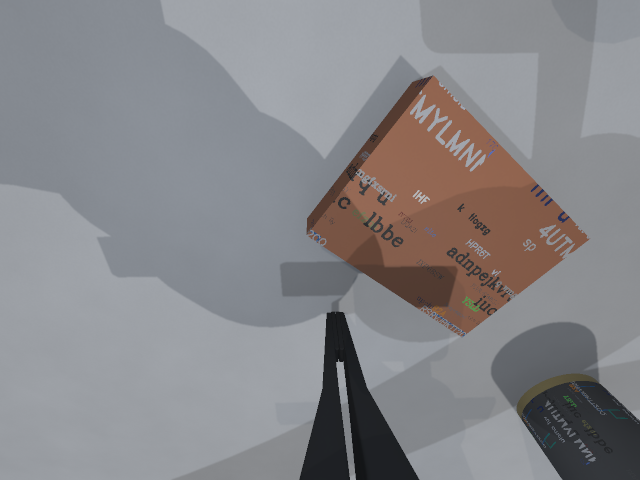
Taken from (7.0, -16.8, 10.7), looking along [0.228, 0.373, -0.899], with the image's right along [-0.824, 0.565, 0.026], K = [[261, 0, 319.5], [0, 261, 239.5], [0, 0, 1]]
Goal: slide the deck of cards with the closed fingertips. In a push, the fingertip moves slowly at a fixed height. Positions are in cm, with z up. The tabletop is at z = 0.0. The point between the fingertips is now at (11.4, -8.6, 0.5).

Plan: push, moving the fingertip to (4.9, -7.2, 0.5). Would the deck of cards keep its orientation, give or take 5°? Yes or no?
No

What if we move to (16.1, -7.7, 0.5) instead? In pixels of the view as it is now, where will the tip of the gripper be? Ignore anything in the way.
(272, 364)

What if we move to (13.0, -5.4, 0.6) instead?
(341, 365)
